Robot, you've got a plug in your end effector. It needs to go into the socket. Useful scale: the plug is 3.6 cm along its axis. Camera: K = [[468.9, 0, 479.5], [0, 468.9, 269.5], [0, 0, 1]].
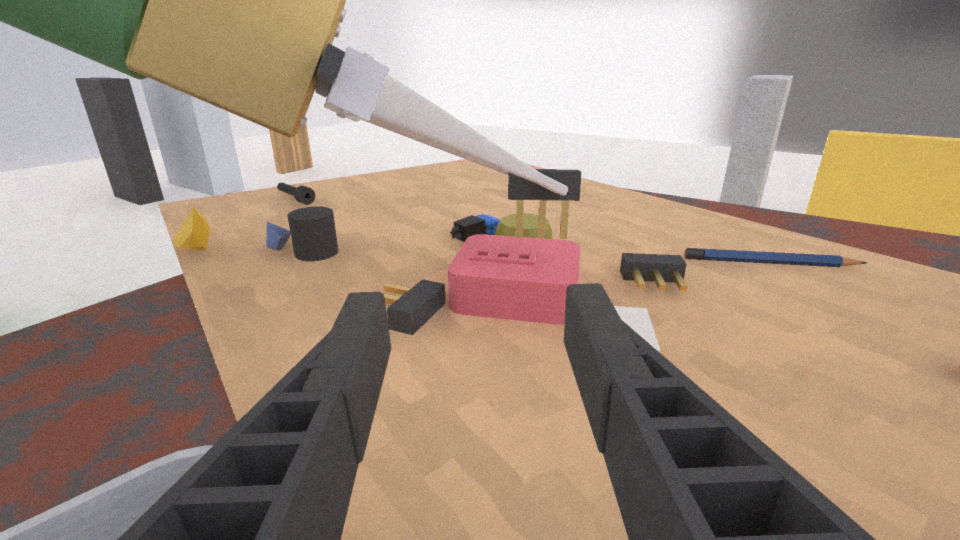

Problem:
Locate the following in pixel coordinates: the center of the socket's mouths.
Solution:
(503, 254)

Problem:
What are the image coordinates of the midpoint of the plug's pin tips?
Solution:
(541, 237)

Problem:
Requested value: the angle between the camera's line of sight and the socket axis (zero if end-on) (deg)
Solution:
67.3

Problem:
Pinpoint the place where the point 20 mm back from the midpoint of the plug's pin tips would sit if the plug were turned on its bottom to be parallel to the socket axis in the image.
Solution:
(543, 202)

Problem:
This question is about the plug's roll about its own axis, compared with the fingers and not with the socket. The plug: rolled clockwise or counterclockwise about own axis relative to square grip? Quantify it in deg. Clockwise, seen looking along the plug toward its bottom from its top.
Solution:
21.9° clockwise

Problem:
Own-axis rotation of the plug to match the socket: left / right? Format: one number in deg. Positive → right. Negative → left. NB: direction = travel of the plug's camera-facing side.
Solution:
-8.9

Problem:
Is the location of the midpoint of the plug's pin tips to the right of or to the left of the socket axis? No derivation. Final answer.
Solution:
right

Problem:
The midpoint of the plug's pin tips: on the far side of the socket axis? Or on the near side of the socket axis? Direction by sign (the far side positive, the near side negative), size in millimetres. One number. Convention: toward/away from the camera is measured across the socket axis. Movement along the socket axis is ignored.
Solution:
-9

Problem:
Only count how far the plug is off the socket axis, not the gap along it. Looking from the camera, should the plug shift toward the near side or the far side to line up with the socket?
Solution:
Far side

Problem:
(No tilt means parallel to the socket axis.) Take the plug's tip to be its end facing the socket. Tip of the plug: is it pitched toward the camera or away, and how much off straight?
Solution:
Toward, 8.9°
